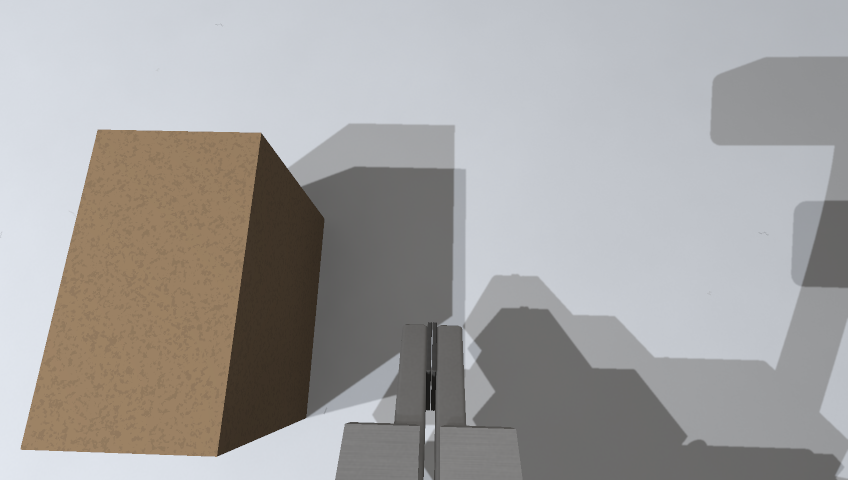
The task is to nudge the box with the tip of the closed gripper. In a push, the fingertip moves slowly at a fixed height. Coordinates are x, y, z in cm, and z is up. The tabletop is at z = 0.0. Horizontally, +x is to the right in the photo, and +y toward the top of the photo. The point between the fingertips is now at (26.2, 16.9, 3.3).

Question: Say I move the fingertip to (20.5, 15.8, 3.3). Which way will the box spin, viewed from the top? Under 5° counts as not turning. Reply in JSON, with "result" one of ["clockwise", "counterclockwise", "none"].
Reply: {"result": "clockwise"}
